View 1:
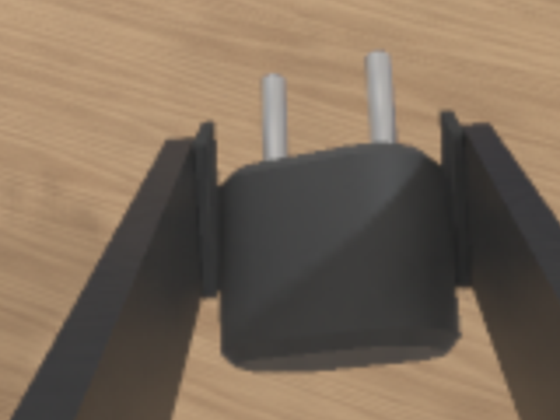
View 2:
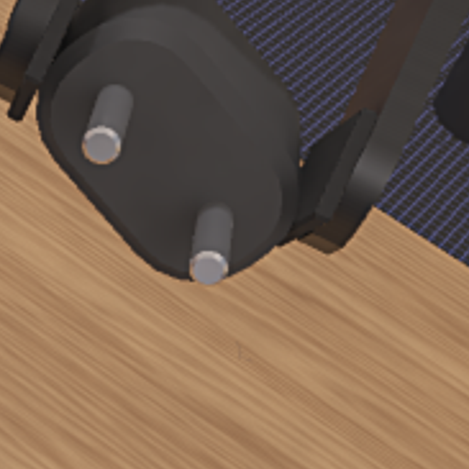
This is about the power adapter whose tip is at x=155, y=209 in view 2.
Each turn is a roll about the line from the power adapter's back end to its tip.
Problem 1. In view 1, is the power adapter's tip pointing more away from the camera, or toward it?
Away

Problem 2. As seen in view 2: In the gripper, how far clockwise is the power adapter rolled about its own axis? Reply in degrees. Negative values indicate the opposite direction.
24

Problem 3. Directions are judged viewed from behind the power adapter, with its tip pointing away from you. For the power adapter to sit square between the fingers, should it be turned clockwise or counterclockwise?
Clockwise
